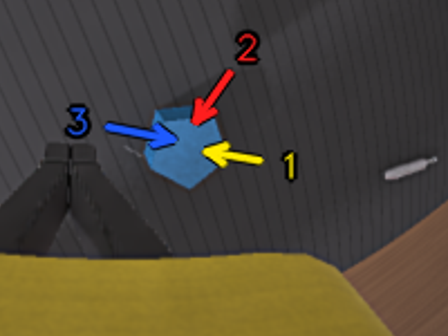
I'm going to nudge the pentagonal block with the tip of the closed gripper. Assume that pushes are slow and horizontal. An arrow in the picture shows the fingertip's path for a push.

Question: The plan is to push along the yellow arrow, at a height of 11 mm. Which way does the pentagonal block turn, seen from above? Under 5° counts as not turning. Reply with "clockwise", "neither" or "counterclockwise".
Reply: neither
